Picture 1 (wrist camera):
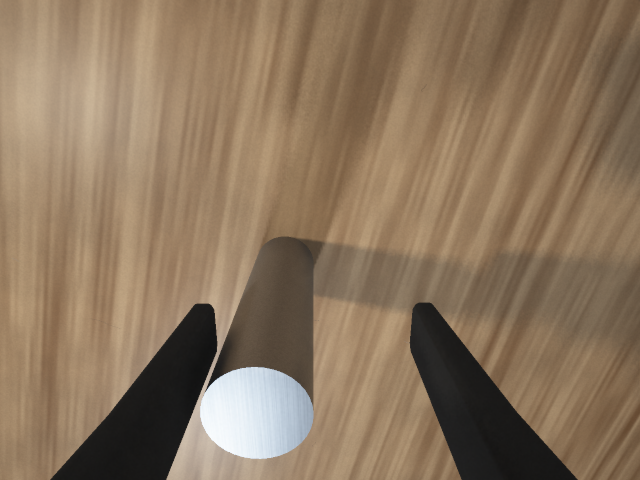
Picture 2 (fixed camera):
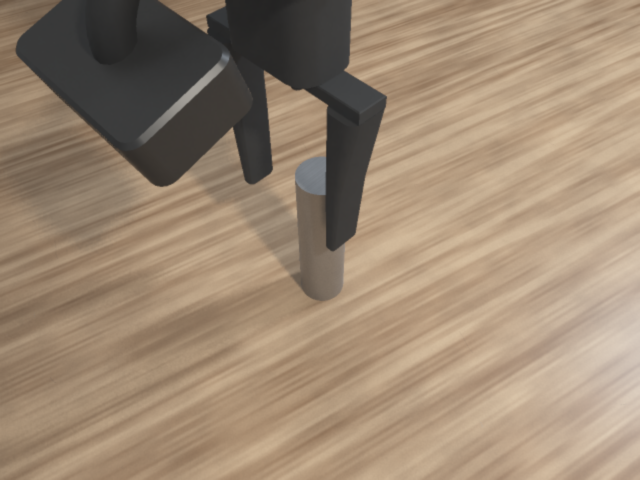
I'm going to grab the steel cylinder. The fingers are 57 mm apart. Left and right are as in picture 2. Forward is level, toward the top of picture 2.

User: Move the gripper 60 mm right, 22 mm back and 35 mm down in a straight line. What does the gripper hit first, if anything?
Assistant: The steel cylinder
